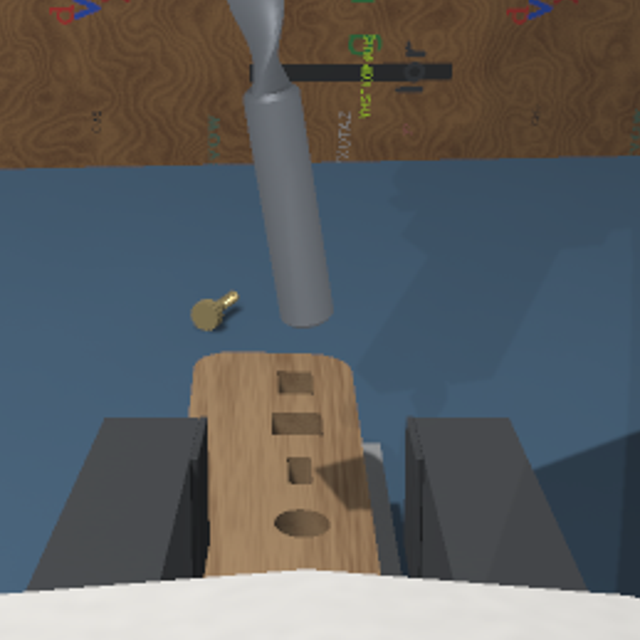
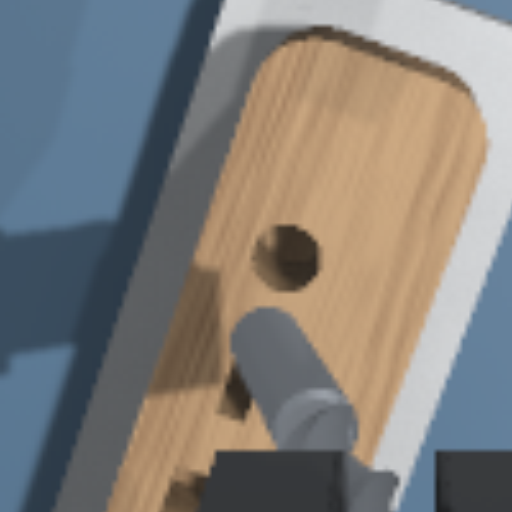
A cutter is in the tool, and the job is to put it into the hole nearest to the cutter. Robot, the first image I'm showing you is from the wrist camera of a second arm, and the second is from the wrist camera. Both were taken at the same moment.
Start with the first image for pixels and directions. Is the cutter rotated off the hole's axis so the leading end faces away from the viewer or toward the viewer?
Away

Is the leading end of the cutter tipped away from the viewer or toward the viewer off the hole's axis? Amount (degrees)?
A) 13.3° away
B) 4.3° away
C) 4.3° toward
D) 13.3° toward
B

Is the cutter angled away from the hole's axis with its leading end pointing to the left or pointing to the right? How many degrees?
Right, 10.6°

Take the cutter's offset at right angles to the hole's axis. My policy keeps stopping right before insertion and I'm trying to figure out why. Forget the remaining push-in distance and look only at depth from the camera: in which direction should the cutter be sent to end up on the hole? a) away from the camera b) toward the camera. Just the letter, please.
b

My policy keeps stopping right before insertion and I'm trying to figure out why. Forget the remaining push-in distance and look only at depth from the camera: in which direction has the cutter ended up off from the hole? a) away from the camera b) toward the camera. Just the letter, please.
a

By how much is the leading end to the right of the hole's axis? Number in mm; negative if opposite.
-0.6

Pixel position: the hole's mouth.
[302, 523]

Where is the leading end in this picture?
[308, 318]

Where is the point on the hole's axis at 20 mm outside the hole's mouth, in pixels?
[306, 422]

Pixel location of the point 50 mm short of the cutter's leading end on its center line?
[260, 29]

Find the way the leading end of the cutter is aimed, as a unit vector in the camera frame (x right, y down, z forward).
[0.15, 0.88, 0.45]

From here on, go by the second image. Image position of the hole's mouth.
[286, 258]

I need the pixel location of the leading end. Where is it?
[265, 340]

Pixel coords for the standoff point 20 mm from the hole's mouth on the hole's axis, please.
[278, 287]

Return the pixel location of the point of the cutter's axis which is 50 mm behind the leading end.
[333, 460]

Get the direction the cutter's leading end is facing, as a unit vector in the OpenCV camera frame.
[-0.20, -0.25, 0.95]

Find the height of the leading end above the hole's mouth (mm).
38.0 mm

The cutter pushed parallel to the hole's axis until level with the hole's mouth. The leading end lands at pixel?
[282, 277]

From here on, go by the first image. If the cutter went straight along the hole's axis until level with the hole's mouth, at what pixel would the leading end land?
[299, 515]
